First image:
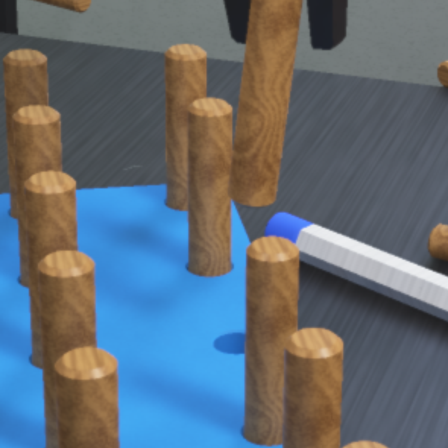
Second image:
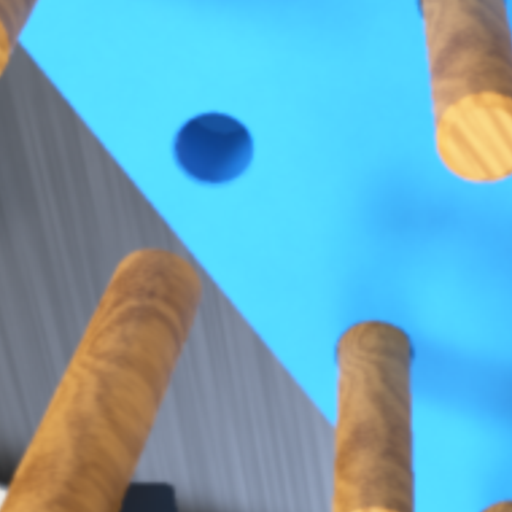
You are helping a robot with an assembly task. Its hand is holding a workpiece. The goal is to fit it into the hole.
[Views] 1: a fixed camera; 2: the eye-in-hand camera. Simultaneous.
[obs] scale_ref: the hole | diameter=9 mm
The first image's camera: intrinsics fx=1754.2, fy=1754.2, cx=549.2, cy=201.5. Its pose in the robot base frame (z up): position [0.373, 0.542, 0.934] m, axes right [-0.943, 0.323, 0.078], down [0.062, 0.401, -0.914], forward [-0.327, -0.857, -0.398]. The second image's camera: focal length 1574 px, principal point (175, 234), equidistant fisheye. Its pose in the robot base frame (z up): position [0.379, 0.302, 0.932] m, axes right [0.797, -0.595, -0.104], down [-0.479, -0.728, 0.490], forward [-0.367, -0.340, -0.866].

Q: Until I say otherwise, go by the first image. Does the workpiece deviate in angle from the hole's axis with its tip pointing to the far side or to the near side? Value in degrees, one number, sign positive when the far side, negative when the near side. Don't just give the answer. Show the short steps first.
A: If it were straight, the workpiece would be seen about 66° from end-on
It's seen about 64° from end-on
Its back end leans 66 - 64 = 2° to the near side, so its tip points to the far side
Answer: 2

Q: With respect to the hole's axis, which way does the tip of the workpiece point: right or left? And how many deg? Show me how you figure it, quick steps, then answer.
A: Tip at (251, 200)
30 mm back along its center line: (270, 49)
If it were straight, that would be at (252, 45)
The difference has a component of 17.9 px right
At about 5.73 px/mm, that's 17.9 / 5.73 = 3.1 mm
Its back end leans asin(3.1 / 30) = 6° that way, so its tip points left
Answer: 6° left

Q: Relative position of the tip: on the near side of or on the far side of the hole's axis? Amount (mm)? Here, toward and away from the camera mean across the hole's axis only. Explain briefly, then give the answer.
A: The first image: tip at (251, 200), hole at (237, 341)
The second image: tip at (160, 282), hole at (214, 149)
Let g be the gap along the axis, d the offset away from the first image's camera, and s the offset to the right in the first image
s ≈ 2.3 mm
In the first image it looks 25.9 mm out along the axis: 0.88 g + 0.48 d = 25.9
In the second image it looks -2.8 mm across the axis (right is positive): 0.58 d - 0.82 s = -2.8
Solving: g = 30.3 mm, d = -1.6 mm
Answer: 1.6 mm to the near side
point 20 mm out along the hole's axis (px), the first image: (237, 247)
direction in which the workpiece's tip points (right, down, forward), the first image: [-0.19, 0.89, 0.42]
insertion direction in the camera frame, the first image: [-0.08, 0.91, 0.40]
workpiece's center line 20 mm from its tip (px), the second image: (108, 400)
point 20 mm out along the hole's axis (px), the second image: (198, 235)
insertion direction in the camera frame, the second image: [0.10, -0.49, 0.87]
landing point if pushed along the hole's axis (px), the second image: (190, 145)
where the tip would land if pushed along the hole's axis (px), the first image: (249, 345)
